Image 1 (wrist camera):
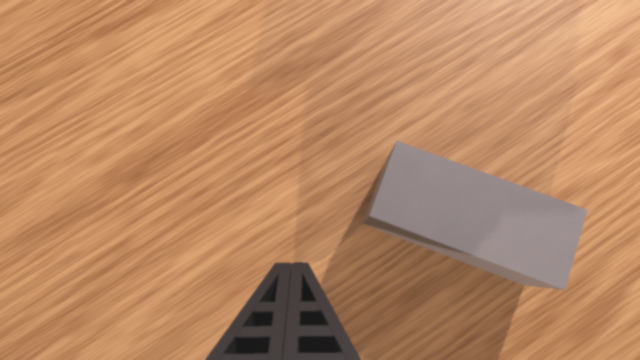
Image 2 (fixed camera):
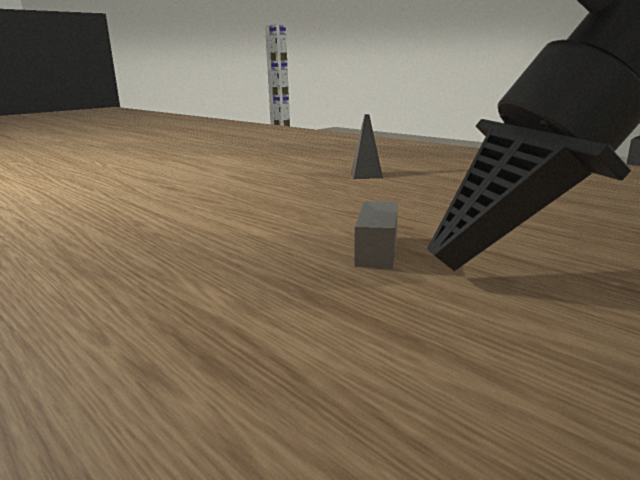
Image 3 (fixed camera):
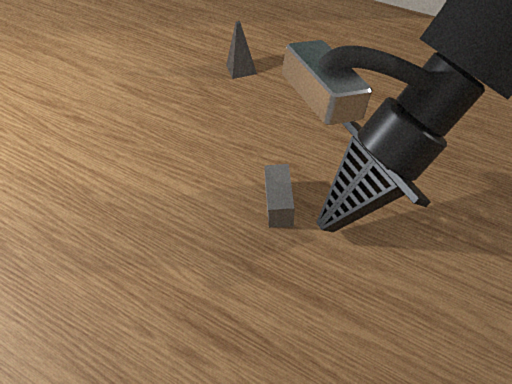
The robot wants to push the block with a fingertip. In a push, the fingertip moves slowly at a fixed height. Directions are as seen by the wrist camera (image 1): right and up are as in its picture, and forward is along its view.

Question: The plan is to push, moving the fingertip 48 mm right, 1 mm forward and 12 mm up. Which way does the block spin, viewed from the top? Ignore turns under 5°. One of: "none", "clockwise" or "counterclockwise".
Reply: none
